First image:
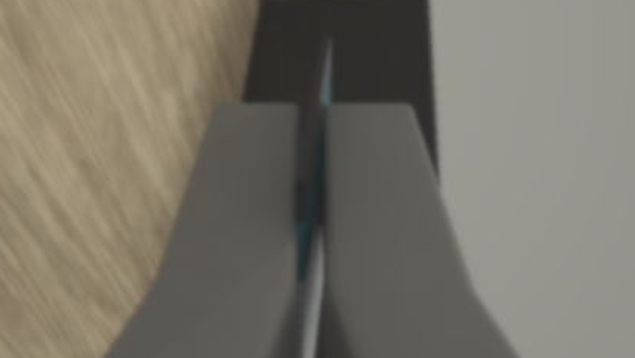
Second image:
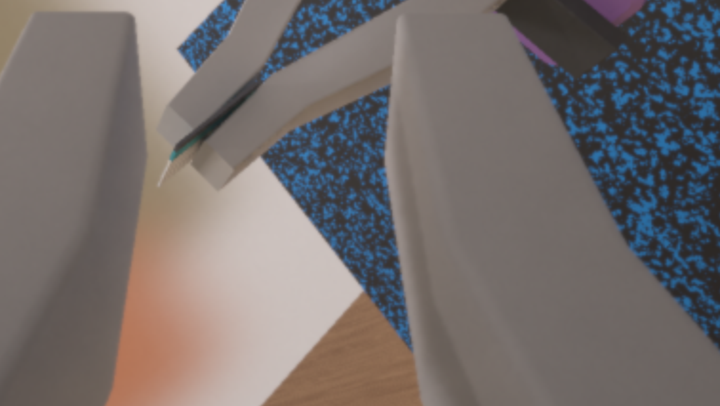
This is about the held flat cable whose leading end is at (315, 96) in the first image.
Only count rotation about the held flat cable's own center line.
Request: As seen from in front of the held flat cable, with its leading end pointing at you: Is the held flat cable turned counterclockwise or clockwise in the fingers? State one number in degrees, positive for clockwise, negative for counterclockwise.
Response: 6
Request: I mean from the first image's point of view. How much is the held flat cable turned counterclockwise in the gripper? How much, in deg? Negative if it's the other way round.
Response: -6
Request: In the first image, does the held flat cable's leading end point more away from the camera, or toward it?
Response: Toward
